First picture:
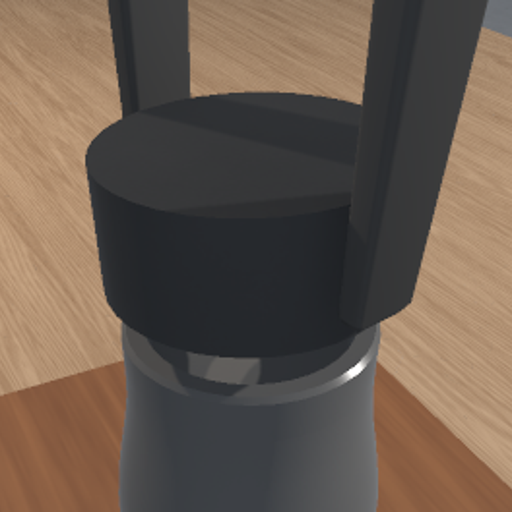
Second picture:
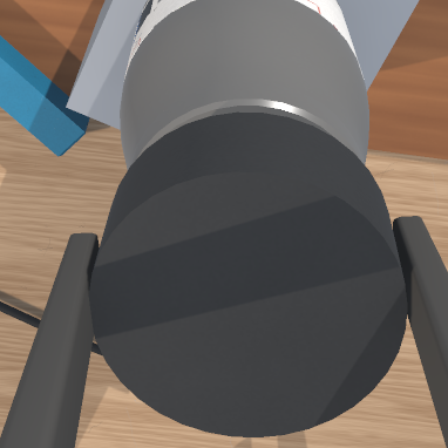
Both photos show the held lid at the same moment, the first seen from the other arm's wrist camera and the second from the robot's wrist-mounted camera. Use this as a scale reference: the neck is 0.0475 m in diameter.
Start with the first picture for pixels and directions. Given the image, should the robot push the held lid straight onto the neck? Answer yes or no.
Yes. It's lined up and straight, so slide it straight on.
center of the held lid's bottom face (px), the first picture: (250, 275)
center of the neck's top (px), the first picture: (250, 318)
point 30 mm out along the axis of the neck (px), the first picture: (252, 155)
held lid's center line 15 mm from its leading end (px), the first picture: (250, 191)
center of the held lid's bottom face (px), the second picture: (248, 239)
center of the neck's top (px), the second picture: (247, 214)
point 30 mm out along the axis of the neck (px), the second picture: (250, 309)
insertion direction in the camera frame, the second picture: [0.04, -0.40, 0.92]
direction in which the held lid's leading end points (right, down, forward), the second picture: [0.07, -0.39, 0.92]
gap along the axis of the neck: 9 mm
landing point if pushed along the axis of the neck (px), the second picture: (247, 215)
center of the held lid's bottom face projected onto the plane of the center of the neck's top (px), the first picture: (249, 318)
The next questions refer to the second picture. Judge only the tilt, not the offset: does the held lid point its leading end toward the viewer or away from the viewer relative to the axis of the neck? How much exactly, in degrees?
0 degrees
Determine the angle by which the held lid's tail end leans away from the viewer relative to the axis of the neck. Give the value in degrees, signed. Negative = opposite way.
0
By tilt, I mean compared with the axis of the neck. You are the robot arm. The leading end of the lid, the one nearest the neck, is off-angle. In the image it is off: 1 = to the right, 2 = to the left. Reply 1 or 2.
1
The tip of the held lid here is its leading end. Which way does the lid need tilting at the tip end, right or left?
Left
